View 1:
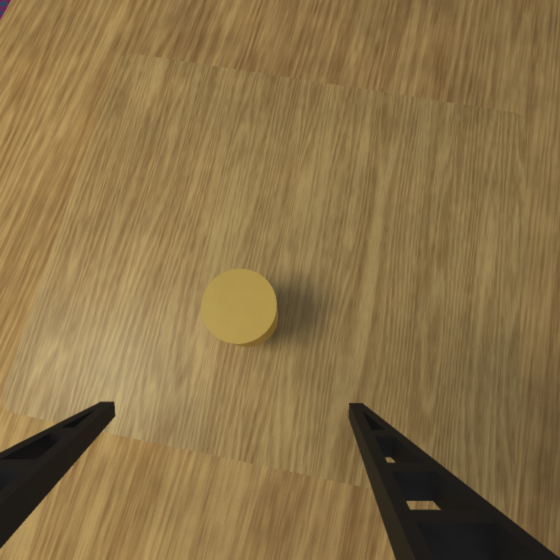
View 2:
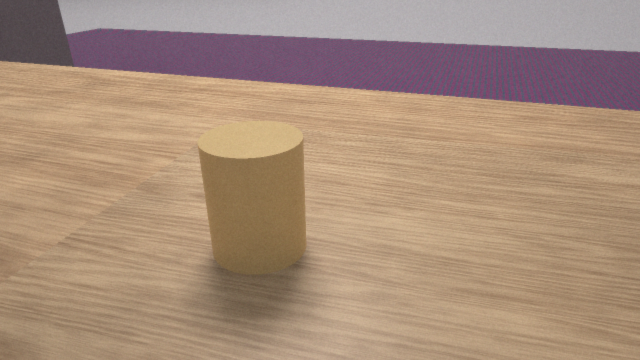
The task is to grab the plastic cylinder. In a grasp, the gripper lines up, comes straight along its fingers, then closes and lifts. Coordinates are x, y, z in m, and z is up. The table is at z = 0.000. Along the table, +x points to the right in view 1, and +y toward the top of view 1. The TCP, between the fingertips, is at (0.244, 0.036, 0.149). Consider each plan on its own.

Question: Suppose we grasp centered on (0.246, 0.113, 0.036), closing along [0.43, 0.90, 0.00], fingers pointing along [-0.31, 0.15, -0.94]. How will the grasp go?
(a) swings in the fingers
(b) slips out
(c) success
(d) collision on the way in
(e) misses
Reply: d

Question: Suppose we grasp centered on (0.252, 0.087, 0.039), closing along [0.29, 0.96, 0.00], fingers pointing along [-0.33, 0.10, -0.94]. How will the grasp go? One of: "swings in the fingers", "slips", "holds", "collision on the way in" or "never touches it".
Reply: slips

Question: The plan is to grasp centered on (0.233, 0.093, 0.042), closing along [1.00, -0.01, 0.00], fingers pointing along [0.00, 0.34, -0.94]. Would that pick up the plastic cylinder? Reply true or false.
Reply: true

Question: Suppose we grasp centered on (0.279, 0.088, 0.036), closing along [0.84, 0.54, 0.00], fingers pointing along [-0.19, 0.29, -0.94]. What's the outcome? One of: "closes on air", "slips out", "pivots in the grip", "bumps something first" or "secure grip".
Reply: bumps something first

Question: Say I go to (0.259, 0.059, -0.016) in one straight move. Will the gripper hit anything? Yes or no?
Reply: Yes

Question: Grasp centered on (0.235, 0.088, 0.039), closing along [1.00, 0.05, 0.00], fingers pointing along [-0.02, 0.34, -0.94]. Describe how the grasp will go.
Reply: It's held firmly, and lifts cleanly.

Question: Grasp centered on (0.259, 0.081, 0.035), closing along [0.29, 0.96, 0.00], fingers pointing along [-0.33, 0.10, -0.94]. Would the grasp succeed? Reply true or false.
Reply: false

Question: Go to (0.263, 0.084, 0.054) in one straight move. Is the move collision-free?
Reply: No.

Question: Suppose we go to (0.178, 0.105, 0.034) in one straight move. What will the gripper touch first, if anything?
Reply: The plastic cylinder

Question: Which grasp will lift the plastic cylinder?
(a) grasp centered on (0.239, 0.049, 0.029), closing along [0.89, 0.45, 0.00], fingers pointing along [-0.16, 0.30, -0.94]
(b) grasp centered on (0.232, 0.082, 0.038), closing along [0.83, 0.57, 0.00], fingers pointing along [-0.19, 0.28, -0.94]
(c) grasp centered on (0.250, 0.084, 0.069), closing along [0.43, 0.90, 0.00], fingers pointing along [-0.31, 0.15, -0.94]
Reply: (b)

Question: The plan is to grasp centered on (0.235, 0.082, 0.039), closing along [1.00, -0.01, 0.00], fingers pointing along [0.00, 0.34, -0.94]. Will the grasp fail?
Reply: No

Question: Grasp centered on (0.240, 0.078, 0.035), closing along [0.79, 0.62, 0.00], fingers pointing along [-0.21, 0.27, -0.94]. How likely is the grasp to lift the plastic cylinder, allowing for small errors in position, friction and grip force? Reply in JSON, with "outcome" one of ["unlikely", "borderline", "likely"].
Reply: {"outcome": "borderline"}

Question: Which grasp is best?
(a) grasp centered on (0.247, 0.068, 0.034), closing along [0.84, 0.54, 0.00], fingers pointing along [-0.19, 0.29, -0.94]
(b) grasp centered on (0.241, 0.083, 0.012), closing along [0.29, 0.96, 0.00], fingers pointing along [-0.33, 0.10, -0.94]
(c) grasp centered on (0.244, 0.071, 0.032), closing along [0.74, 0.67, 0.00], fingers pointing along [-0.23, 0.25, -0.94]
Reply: (b)
